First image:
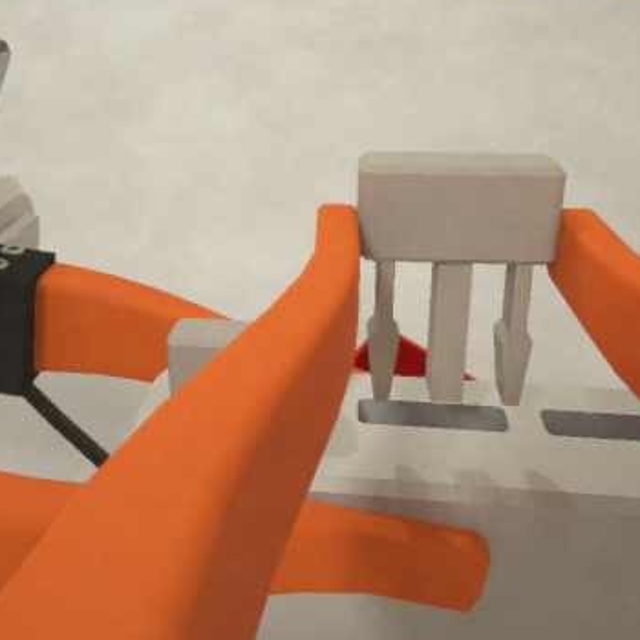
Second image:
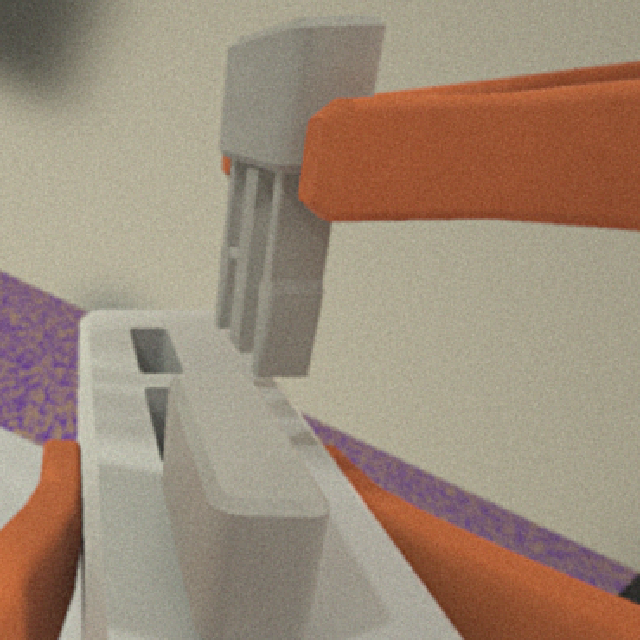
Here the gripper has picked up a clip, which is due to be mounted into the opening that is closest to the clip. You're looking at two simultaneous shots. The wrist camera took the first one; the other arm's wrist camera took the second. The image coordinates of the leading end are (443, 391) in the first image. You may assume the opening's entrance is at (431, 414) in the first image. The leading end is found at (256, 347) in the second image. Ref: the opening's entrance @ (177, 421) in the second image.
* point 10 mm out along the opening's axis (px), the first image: (434, 366)
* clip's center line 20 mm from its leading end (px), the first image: (450, 280)
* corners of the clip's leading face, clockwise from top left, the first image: (371, 378), (510, 383), (519, 406), (373, 400)
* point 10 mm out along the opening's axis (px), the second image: (182, 357)
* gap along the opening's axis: 0.011 m
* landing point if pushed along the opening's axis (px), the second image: (247, 421)
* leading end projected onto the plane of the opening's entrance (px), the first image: (439, 450)

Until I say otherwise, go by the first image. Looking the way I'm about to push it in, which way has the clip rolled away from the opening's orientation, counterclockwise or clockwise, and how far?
Counterclockwise, 2°.

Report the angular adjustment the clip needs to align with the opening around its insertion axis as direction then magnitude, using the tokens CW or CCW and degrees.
CW 2

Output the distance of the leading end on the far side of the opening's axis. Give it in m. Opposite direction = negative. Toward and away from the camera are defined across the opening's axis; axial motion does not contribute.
-0.010

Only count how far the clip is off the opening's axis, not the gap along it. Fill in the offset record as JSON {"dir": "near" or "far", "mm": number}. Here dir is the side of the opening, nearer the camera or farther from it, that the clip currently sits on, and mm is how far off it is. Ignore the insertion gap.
{"dir": "near", "mm": 10}

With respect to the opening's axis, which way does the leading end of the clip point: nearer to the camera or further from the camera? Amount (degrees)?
0 deg
